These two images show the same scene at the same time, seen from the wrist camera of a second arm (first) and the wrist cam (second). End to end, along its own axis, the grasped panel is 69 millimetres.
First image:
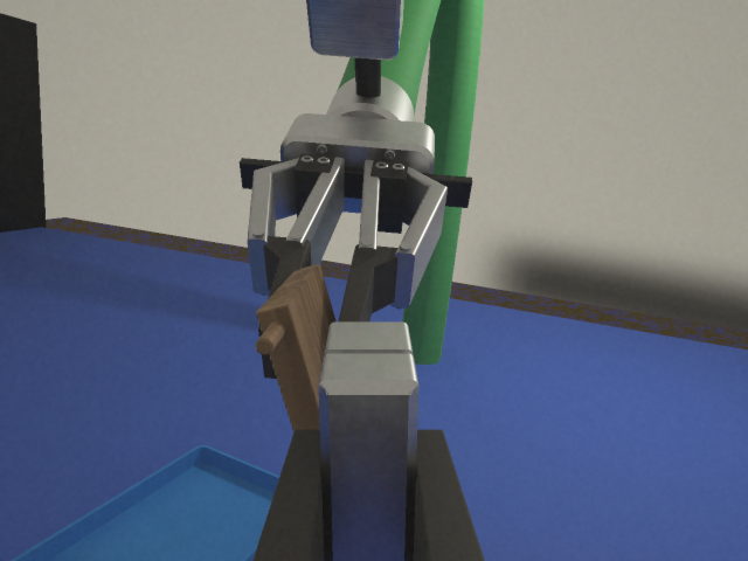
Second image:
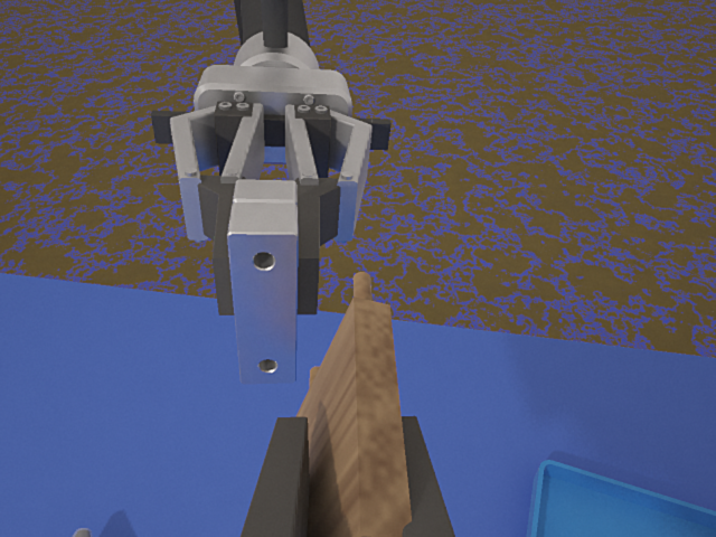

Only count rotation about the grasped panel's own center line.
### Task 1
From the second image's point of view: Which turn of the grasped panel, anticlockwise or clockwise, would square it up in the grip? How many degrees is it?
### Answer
Anticlockwise, 18.8 deg
